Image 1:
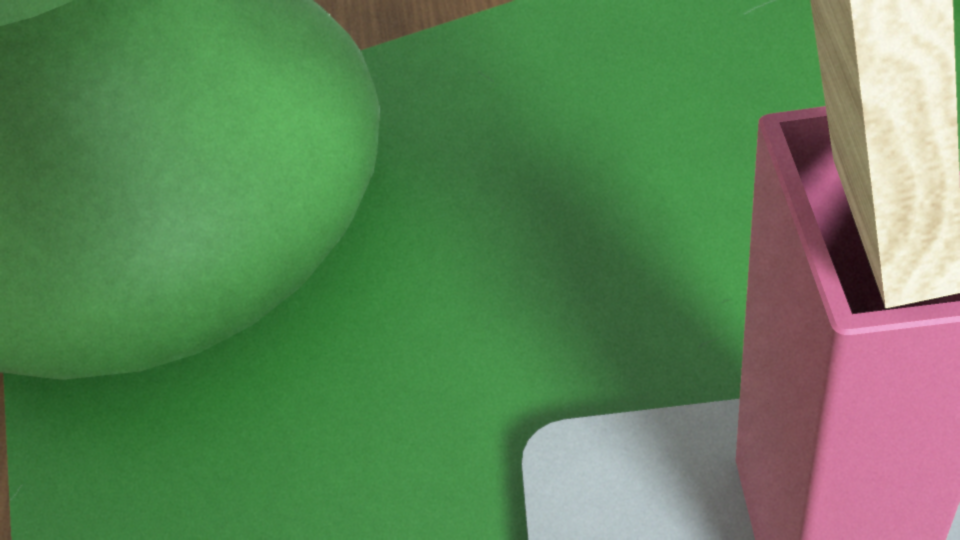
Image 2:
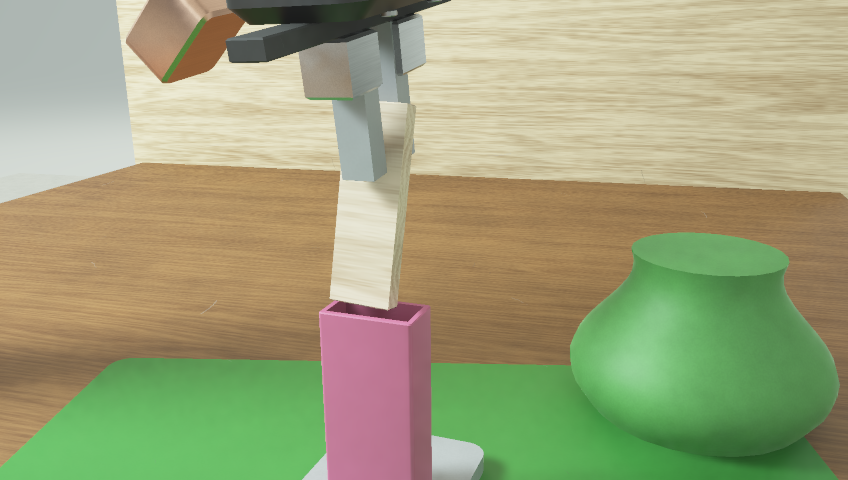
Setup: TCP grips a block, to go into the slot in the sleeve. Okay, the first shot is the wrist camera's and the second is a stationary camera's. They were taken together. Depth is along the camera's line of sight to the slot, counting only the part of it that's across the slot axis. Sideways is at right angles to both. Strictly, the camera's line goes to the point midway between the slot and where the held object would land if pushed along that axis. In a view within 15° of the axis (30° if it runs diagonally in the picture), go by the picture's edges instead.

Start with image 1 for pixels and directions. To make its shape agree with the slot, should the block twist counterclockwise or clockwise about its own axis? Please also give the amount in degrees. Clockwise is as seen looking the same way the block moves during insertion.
3° counterclockwise
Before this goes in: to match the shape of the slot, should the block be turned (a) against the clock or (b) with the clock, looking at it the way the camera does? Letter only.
a
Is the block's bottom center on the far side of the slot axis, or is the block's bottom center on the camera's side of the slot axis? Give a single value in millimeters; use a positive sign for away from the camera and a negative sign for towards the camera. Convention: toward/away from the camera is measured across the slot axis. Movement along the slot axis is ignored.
-4
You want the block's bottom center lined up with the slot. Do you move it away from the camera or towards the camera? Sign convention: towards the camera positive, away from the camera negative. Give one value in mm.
-4
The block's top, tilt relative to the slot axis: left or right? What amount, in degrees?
11° left
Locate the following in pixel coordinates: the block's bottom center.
(893, 223)
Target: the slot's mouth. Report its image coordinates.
(881, 200)
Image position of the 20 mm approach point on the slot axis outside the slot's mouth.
(910, 44)
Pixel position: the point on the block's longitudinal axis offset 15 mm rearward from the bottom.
(882, 110)
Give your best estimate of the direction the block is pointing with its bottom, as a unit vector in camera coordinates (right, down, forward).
[0.33, 0.67, 0.67]
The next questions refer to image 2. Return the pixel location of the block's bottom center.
(363, 303)
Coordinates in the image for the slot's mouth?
(375, 308)
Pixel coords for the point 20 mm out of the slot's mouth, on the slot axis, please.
(373, 252)
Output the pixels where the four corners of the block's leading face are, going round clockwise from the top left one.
(329, 299), (339, 296), (396, 307), (387, 310)
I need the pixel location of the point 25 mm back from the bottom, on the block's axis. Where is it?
(369, 231)
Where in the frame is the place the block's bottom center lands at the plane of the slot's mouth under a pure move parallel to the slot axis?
(363, 306)
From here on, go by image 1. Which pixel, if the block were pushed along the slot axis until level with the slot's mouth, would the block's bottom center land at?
(892, 231)
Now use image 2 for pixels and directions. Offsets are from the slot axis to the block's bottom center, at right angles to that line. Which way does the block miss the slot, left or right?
left
